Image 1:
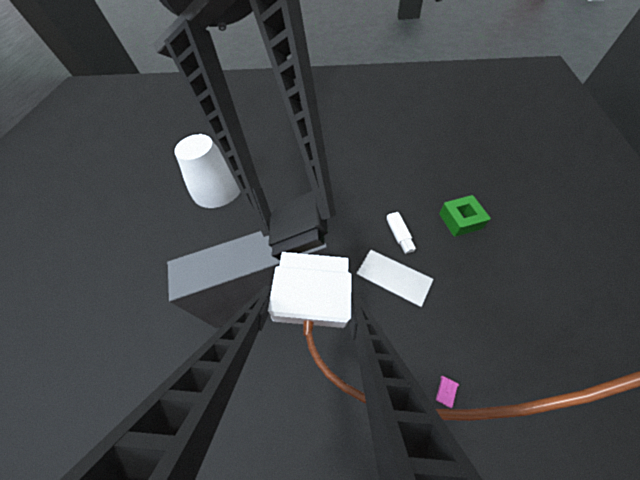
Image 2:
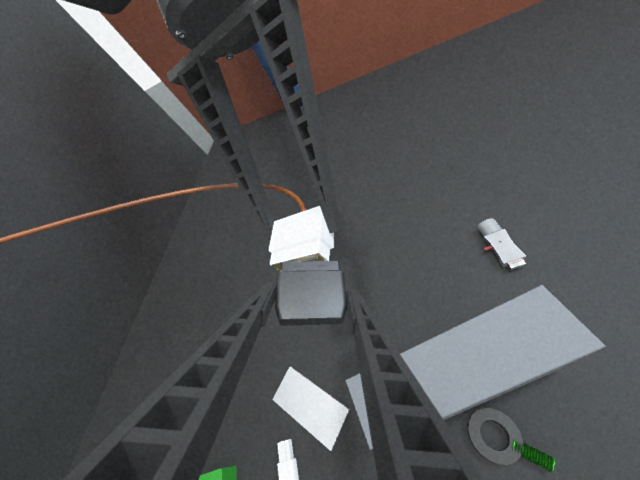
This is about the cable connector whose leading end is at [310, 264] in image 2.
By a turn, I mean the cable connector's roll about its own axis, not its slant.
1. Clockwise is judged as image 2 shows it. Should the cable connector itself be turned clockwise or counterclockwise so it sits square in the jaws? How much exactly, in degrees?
0°
